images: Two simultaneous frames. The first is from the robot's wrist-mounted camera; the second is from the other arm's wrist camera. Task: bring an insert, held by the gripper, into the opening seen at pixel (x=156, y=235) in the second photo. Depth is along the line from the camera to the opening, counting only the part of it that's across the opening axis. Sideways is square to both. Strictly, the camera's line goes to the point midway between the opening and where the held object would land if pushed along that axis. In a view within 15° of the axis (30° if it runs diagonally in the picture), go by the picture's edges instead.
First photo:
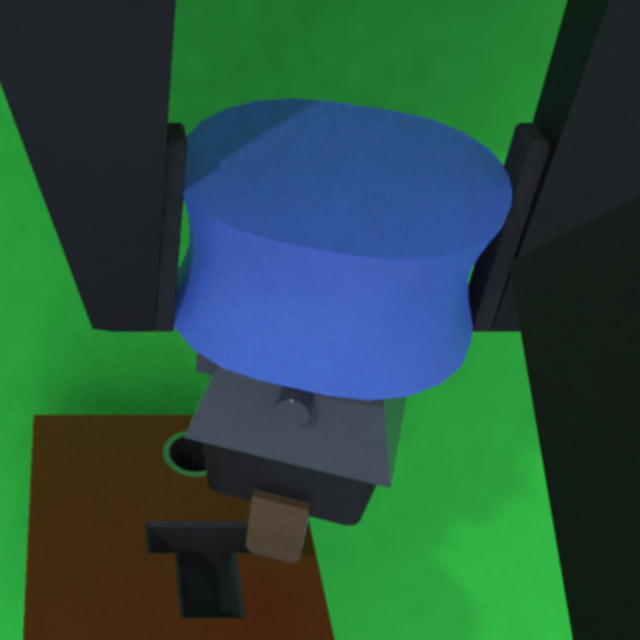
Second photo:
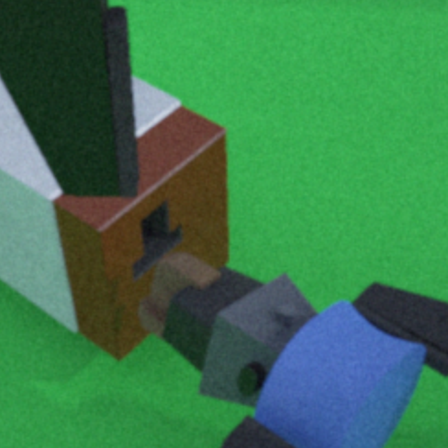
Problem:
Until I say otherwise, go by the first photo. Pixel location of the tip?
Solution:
(281, 524)
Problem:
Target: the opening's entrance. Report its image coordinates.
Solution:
(207, 567)
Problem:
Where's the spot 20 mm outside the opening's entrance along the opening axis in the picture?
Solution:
(217, 486)
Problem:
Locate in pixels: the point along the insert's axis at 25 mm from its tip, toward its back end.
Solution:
(300, 410)
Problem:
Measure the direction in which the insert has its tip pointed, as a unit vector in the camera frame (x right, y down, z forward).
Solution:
[0.01, 0.78, 0.63]
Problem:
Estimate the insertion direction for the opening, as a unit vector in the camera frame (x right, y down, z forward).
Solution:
[0.00, 0.77, 0.64]
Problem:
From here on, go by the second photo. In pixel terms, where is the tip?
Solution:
(160, 279)
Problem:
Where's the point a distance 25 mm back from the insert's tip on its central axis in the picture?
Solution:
(238, 329)
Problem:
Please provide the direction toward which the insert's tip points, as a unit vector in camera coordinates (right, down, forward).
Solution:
[-0.78, -0.43, 0.46]
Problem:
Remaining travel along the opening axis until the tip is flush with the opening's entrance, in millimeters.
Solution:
11.5 mm
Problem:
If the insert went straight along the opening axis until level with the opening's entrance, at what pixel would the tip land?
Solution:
(128, 258)
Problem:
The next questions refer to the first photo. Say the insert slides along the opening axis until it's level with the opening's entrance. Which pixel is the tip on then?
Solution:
(272, 569)
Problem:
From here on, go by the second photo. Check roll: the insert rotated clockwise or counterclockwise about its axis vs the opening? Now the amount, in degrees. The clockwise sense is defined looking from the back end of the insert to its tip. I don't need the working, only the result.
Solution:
20° clockwise
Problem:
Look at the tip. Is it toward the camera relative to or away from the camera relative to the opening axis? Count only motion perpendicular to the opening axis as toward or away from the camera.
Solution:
toward
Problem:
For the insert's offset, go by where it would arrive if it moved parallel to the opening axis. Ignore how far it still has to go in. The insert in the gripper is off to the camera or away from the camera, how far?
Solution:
To the camera, 6.0 mm.
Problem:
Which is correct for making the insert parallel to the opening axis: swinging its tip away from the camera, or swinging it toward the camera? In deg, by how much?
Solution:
1° away
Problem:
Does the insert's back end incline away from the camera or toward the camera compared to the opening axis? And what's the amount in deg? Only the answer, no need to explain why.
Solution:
1° away
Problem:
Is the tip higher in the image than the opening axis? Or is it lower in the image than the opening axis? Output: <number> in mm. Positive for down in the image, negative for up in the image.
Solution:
9.0
